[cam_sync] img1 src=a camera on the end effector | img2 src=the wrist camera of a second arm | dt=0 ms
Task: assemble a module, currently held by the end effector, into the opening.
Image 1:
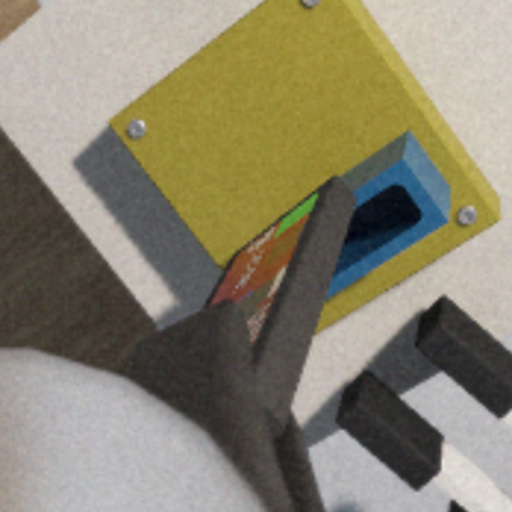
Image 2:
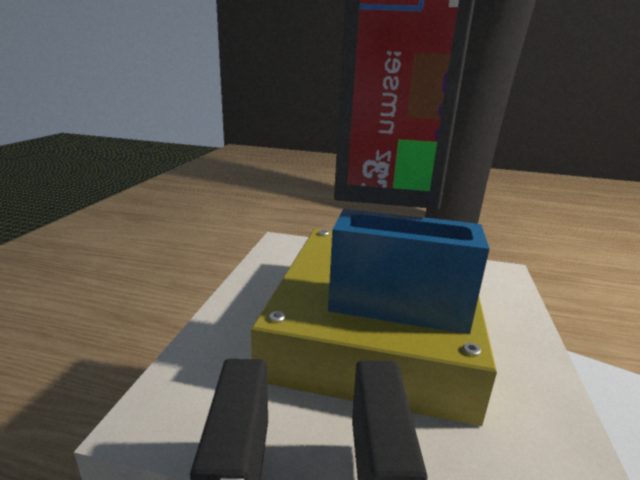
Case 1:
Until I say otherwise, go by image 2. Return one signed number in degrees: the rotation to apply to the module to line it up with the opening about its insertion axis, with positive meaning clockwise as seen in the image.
4.1
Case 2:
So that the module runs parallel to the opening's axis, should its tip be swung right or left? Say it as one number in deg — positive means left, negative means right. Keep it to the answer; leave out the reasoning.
0.0
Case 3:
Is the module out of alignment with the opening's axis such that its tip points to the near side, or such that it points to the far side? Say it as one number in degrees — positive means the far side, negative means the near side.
0.0
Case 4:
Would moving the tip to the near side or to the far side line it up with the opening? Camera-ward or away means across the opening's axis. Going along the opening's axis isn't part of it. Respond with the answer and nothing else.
Near side
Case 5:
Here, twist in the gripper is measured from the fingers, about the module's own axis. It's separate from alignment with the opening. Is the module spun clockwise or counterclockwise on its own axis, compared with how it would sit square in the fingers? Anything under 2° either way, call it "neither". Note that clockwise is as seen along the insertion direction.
Counterclockwise
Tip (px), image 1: (293, 229)
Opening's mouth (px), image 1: (348, 240)
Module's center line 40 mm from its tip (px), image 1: (261, 299)
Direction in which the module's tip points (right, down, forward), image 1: [0.20, -0.36, 0.91]
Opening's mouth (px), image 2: (409, 226)
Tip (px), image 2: (386, 200)
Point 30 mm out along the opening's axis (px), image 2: (425, 110)
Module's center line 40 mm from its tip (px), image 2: (403, 47)
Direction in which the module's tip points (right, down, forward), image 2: [-0.04, 0.91, 0.41]
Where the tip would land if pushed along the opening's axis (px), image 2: (384, 211)
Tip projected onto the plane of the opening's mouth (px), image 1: (295, 224)
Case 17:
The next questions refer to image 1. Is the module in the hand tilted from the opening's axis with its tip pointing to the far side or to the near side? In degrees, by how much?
0.0°
